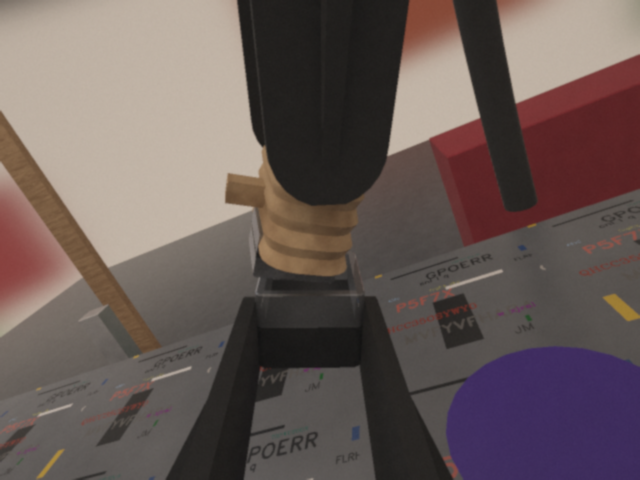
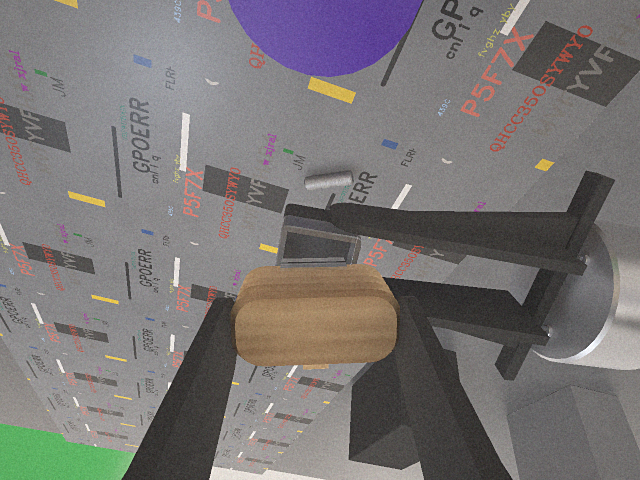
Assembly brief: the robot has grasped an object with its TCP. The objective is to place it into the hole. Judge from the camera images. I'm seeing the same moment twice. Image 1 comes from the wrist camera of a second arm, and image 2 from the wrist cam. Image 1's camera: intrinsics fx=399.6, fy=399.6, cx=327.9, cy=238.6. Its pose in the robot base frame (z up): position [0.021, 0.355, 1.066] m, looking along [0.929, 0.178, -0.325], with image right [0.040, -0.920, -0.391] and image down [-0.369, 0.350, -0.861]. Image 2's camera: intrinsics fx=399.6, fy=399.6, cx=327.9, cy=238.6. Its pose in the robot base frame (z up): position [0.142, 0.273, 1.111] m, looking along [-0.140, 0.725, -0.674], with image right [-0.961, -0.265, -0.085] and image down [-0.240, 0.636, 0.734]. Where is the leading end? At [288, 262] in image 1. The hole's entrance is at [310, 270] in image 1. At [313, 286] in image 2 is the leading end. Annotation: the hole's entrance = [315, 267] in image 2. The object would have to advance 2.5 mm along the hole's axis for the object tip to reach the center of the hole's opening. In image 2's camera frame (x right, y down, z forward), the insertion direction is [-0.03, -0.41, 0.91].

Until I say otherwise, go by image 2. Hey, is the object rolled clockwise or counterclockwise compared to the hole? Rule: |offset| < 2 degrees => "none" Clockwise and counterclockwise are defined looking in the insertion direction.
Counterclockwise

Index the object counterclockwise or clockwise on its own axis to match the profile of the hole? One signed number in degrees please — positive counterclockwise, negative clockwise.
-11

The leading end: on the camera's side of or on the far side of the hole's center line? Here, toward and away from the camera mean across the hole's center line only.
Far side

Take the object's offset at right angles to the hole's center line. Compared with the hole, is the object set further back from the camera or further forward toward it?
Further back
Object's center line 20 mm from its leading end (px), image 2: [315, 308]
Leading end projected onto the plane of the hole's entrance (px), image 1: [288, 270]

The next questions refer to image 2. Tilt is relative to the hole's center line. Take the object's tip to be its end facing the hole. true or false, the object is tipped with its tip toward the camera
false

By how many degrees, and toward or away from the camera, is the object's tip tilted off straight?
11 degrees, away from the camera.
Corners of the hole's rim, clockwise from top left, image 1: [272, 253], [348, 253], [356, 290], [263, 290]
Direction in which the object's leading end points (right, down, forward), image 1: [-0.21, 0.91, 0.35]
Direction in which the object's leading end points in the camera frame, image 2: [-0.07, -0.23, 0.97]

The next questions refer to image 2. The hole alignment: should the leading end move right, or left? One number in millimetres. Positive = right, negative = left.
+0.8
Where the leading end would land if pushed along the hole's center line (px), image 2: [313, 282]
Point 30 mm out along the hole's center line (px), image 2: [315, 317]

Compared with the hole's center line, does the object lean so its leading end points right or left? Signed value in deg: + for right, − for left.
-2

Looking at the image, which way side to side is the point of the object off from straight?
Left
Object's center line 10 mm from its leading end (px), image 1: [294, 230]

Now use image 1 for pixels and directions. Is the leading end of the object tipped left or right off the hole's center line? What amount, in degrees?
11 degrees left

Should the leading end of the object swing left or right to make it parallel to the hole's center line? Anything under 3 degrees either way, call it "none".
Right
